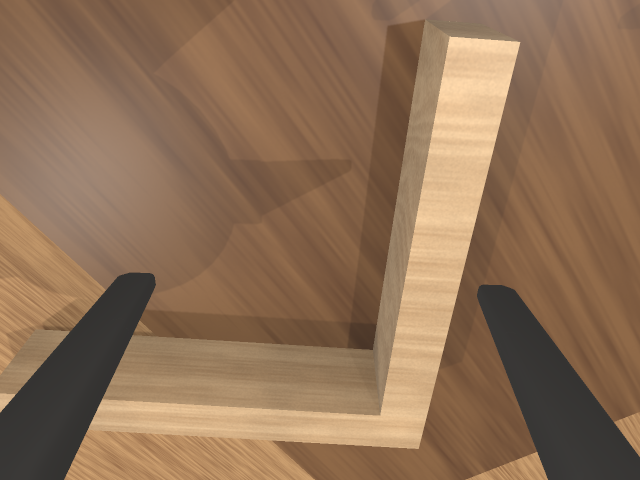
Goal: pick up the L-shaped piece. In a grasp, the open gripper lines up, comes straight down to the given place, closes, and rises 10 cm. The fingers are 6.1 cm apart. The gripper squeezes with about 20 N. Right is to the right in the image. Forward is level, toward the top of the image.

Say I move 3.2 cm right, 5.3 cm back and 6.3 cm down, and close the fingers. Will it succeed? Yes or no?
Yes

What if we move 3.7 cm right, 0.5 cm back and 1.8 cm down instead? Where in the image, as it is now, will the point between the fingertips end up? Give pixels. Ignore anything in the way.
(483, 260)

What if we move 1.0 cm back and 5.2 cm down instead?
(320, 210)
